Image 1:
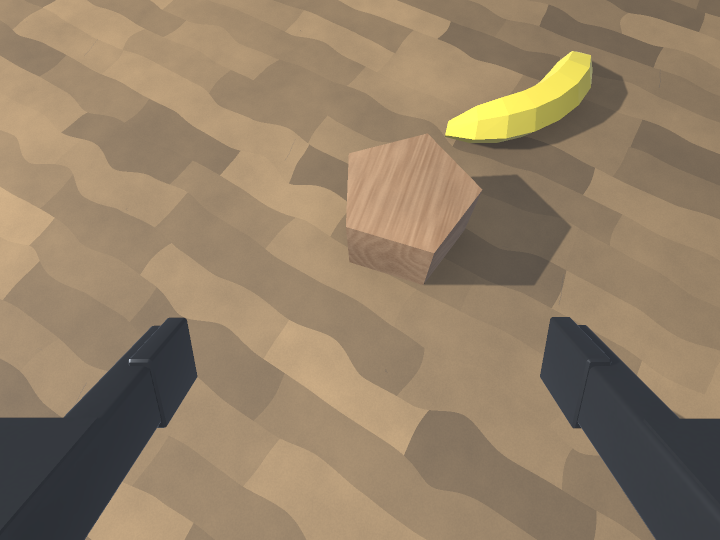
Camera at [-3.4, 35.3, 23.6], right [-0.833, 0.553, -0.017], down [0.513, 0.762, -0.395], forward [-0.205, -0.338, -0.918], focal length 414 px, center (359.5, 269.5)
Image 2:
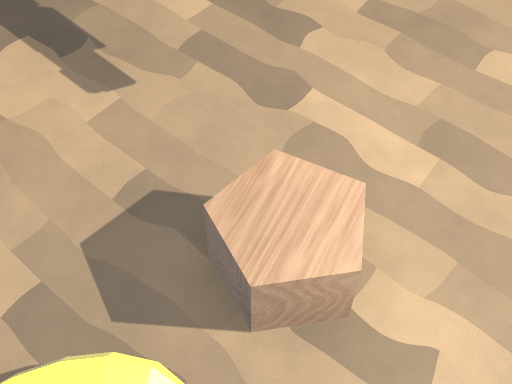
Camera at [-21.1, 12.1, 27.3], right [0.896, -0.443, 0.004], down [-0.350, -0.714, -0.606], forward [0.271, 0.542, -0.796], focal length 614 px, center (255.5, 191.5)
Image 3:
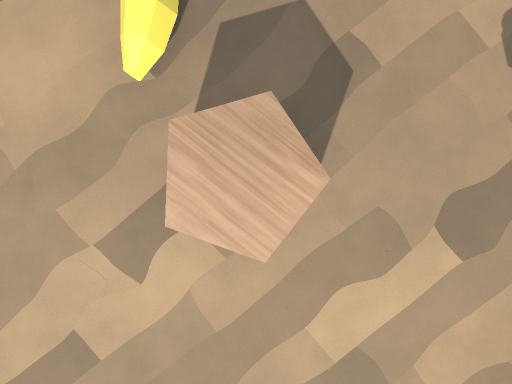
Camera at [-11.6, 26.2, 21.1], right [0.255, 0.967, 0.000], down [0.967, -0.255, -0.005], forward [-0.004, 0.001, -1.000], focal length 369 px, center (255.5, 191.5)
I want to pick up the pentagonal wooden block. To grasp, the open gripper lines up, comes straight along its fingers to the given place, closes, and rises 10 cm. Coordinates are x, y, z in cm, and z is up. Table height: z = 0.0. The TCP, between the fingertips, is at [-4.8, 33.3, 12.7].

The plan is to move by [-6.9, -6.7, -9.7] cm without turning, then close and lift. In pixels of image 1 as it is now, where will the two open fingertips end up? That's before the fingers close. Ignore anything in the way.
[320, 222] and [484, 221]

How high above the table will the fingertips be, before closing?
2.9 cm

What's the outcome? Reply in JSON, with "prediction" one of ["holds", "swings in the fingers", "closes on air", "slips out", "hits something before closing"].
{"prediction": "holds"}

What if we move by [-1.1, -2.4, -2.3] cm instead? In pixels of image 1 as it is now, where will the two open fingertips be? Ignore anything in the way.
[220, 286] and [492, 285]

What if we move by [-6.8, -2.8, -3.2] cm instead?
[353, 213] and [591, 211]

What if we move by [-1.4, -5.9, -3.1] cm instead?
[193, 221] and [432, 220]

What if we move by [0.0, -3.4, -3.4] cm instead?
[190, 292] and [442, 292]
